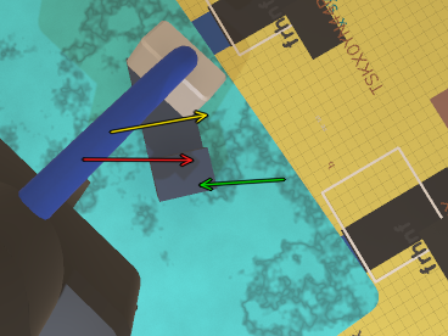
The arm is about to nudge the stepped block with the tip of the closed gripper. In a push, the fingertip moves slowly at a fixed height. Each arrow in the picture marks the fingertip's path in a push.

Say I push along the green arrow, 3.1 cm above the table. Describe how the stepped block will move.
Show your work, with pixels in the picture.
The push goes from (283, 179) to (201, 185).
In the picture, it goes mostly left.
The center of mass is at (172, 137).
The push's line passes below the center of mass.
Pushing left, below the center of mass, turns it clockwise.
Answer: It slides, and turns clockwise by about 15° (seen from above).
